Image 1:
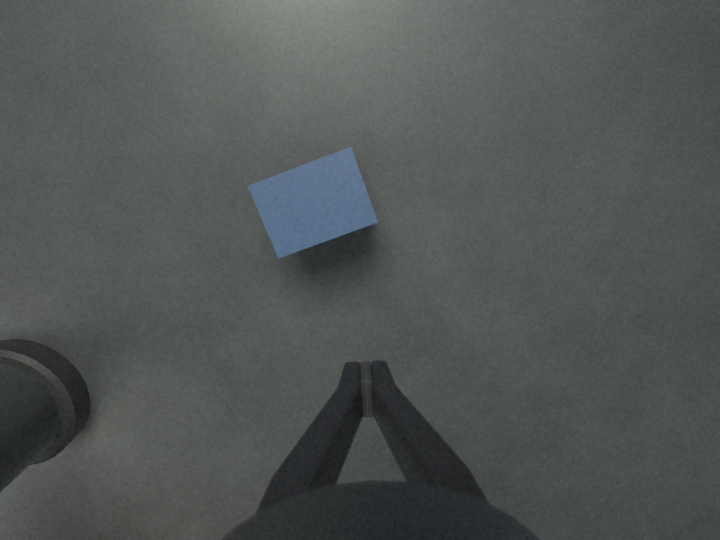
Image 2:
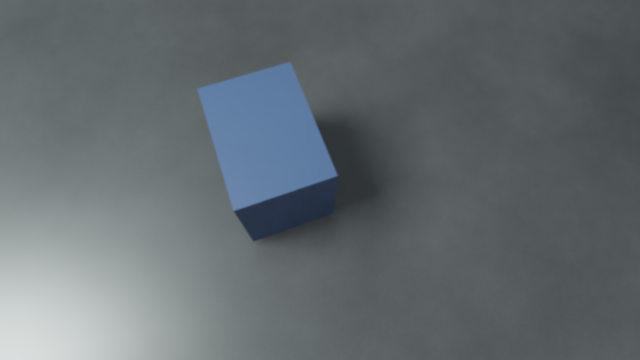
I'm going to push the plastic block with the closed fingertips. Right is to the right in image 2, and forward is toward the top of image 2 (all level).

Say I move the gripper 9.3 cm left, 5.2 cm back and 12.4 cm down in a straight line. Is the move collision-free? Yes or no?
No
